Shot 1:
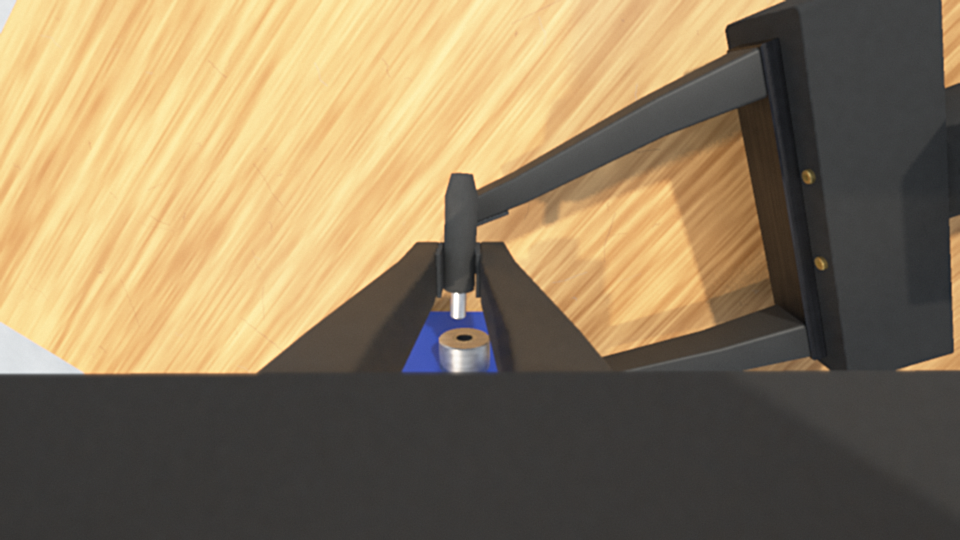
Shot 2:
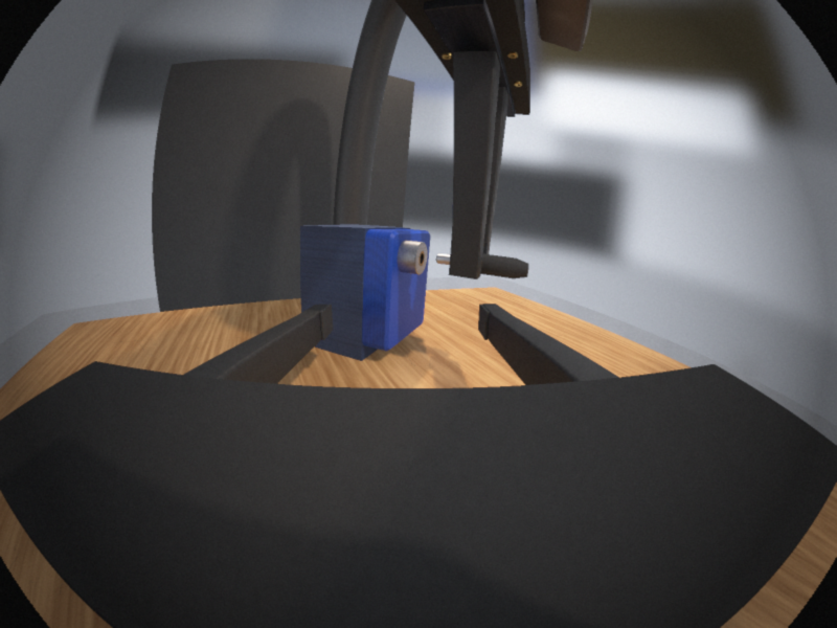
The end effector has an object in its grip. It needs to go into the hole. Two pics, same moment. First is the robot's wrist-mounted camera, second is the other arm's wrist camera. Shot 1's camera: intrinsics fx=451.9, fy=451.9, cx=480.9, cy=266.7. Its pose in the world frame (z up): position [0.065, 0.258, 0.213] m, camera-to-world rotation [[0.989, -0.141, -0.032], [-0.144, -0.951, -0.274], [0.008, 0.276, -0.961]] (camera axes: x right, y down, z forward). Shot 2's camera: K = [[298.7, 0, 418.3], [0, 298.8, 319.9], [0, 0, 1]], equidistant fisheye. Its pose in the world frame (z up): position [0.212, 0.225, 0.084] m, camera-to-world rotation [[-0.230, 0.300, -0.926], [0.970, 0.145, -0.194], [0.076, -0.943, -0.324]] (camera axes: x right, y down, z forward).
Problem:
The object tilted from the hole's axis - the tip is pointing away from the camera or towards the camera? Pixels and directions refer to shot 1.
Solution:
Away

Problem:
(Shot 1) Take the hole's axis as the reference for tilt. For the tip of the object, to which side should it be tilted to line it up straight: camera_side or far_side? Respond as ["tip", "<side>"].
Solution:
["tip", "camera_side"]

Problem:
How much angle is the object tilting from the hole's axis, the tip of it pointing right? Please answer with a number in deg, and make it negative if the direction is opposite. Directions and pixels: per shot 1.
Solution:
-2

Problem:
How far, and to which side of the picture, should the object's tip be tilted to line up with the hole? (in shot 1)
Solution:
2° to the right
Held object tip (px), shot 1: (458, 317)
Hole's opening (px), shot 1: (464, 337)
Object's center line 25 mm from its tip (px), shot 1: (460, 249)
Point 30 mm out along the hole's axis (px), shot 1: (463, 257)
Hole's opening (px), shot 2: (421, 258)
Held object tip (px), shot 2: (437, 258)
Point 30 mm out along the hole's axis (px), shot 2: (474, 265)
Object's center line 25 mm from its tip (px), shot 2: (481, 263)
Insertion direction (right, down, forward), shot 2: [-0.93, -0.19, 0.33]
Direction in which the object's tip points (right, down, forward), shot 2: [-0.91, -0.17, 0.37]
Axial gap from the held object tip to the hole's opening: 8.3 mm
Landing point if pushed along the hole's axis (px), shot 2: (423, 256)
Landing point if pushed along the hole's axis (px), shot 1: (458, 338)
